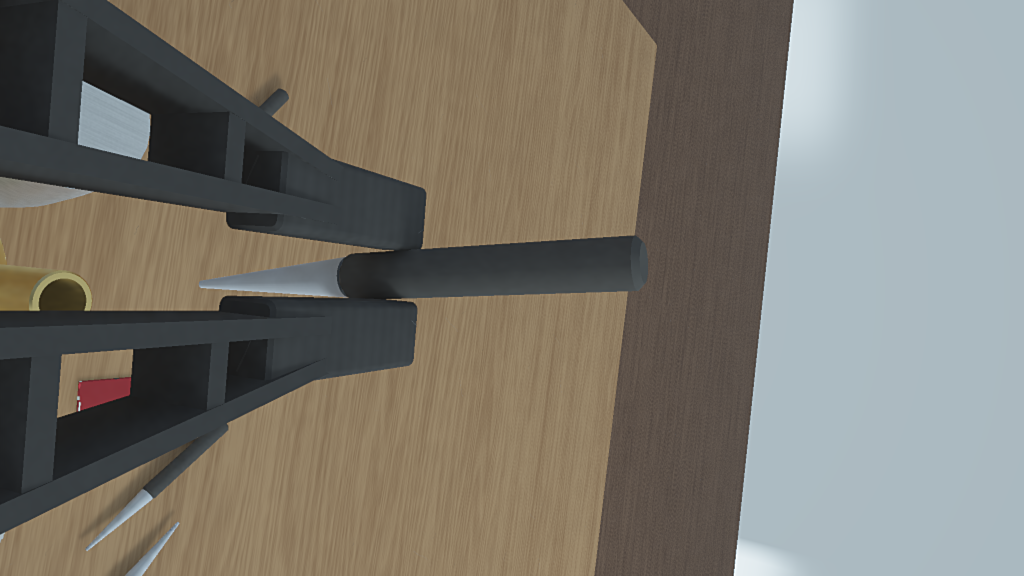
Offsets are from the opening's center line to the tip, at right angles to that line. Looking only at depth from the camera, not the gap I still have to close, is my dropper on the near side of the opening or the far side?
It's on the far side.
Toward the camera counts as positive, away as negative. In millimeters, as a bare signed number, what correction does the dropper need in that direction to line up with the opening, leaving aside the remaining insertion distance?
2.5
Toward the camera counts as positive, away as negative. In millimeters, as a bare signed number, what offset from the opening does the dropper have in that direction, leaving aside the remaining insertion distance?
-2.5
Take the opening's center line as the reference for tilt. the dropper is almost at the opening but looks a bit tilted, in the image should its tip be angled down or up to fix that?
its tip should be angled up.
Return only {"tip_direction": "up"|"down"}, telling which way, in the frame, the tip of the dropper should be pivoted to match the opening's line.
{"tip_direction": "up"}
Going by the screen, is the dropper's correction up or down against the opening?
The correction is down on the screen.
